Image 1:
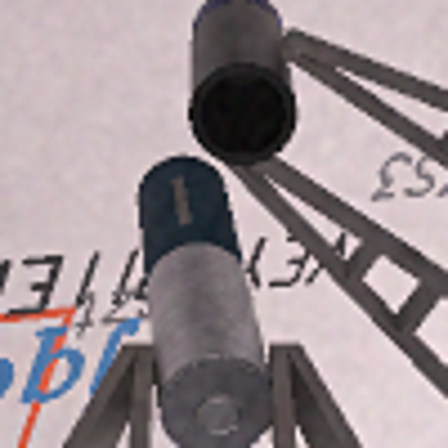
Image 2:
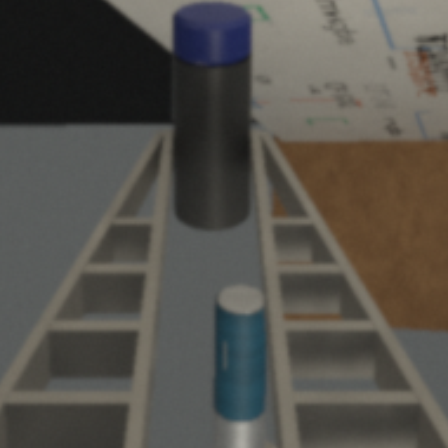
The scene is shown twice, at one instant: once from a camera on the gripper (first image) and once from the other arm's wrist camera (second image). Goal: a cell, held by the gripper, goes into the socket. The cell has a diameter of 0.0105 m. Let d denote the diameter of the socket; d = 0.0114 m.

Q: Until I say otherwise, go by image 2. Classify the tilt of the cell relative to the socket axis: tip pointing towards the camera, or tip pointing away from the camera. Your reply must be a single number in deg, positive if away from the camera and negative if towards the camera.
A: 6

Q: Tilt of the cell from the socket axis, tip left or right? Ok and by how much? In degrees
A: Right, 1°

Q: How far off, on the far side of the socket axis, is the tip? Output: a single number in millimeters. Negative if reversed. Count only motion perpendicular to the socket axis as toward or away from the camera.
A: 5.4

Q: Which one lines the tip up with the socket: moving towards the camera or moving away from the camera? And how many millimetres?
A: Towards, 5.4 mm
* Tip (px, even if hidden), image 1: (182, 195)
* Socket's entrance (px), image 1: (243, 114)
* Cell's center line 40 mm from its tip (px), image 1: (213, 384)
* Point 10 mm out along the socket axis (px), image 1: (245, 141)
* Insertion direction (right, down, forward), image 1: [0.02, -0.20, 0.98]
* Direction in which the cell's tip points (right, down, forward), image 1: [-0.07, -0.25, 0.97]
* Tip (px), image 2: (241, 299)
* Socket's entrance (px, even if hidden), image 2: (212, 208)
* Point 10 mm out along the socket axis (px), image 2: (212, 256)
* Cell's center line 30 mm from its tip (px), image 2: (238, 438)
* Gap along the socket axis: 23.0 mm
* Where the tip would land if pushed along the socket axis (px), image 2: (242, 193)
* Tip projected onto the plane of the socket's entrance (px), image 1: (185, 127)

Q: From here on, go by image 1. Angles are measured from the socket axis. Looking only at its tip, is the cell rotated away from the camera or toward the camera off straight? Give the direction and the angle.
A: Toward the camera, 3°

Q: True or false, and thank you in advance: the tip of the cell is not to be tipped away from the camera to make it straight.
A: False

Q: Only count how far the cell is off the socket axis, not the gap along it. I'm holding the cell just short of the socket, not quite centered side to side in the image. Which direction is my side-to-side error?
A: Leftward.

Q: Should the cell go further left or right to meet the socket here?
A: right
